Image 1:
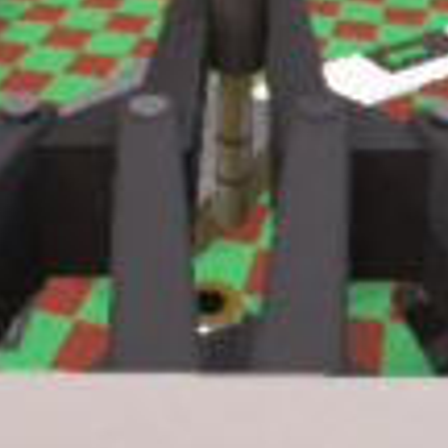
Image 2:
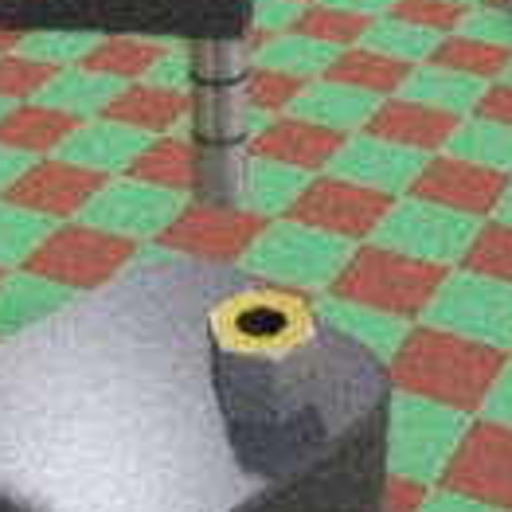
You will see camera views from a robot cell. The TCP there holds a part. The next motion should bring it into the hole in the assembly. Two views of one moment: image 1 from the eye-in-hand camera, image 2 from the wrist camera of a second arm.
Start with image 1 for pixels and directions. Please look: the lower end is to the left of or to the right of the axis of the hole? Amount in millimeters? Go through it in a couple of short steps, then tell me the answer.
Lower end at (231, 220), hole at (208, 302)
Gap along the axis ≈ 20.2 mm
Pushed straight in, it lands at (230, 316)
Its miss has a component of 21.9 px to the right
Scale that way ≈ 5.51 px/mm
Offset = 21.9 / 5.51 = 4.0 mm
Answer: right, 4.0 mm
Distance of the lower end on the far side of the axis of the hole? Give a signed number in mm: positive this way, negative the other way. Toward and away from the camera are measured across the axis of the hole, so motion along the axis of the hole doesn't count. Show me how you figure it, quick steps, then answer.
Image 1: lower end at (231, 220), hole at (208, 302)
Image 2: lower end at (220, 199), hole at (261, 322)
Let g be the gap along the axis, d the offset away from image 1's camera, and s the offset to the right in image 1
s ≈ 4.0 mm
In image 1 it looks 12.8 mm out along the axis: 0.75 g + 0.66 d - 0.01 s = 12.8
In image 2 it looks -4.4 mm across the axis (right is positive): 0.97 d - 0.23 s = -4.4
Solving: g = 20.3 mm, d = -3.6 mm
Answer: -3.6
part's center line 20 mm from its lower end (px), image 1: (234, 117)
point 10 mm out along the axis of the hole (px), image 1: (208, 256)
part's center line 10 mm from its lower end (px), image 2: (218, 124)
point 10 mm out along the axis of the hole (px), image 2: (260, 256)
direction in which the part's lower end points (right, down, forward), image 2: [0.01, 0.71, 0.71]
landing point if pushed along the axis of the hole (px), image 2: (226, 338)
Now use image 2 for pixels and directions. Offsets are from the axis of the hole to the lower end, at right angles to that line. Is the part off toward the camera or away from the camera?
toward the camera
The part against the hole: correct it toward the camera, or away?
away
